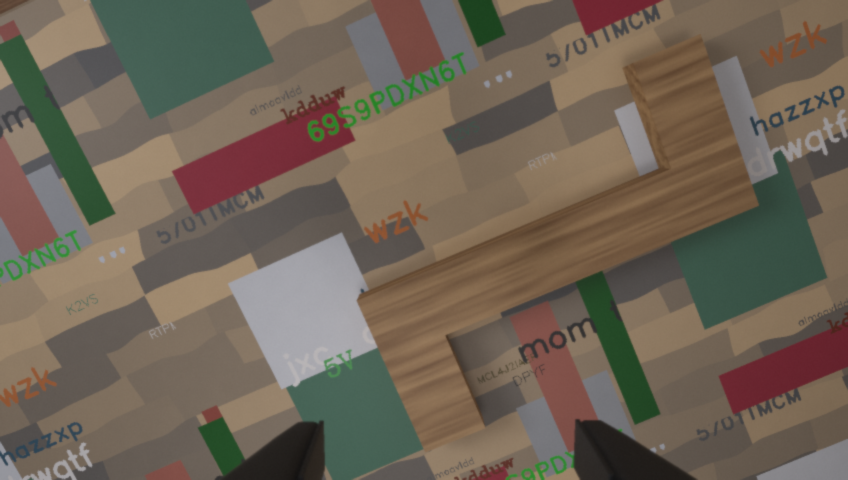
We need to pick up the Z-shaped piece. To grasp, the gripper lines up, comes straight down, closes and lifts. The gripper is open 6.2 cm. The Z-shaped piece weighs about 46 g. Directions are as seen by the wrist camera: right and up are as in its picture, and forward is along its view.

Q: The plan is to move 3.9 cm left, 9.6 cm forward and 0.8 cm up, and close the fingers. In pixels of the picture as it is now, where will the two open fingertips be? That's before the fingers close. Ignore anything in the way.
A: (272, 342) and (420, 341)

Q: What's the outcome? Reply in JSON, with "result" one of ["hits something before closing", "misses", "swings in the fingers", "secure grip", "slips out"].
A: {"result": "hits something before closing"}
